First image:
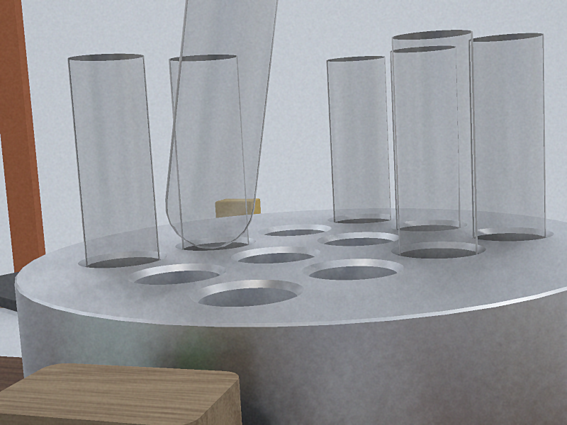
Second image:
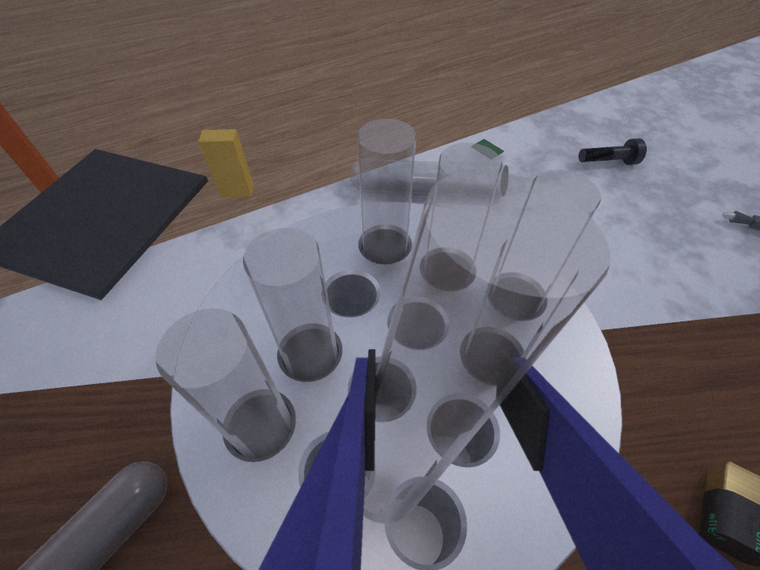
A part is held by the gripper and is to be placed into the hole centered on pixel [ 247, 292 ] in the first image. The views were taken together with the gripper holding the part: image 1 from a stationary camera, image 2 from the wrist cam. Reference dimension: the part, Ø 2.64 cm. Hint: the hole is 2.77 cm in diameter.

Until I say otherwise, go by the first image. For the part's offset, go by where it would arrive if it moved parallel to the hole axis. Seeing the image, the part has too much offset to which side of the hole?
The left

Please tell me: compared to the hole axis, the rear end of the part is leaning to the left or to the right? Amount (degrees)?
right, 10 degrees

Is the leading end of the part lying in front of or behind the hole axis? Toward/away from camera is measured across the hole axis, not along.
behind

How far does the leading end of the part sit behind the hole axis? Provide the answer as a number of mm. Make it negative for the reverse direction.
+16.3
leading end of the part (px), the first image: (205, 247)
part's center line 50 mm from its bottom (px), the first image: (223, 77)
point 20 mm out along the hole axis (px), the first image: (242, 221)
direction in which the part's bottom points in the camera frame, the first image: [-0.12, 0.99, 0.11]
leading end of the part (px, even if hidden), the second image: (379, 490)
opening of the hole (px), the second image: (425, 521)
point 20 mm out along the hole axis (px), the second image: (430, 513)
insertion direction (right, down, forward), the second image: [0.00, 0.59, 0.81]
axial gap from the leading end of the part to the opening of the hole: 10.8 mm
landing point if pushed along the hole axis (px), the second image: (379, 496)
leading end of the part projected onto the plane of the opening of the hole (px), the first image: (208, 282)

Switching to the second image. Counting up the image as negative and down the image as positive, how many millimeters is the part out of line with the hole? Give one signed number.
-8.6 mm

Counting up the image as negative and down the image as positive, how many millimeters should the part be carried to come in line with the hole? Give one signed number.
+8.6 mm
